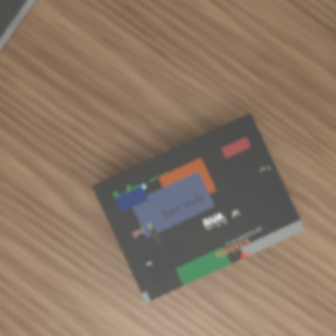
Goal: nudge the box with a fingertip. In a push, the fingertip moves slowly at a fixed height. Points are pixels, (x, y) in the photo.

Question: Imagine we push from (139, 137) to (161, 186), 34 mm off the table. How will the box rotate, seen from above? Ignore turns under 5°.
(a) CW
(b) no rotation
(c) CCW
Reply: c
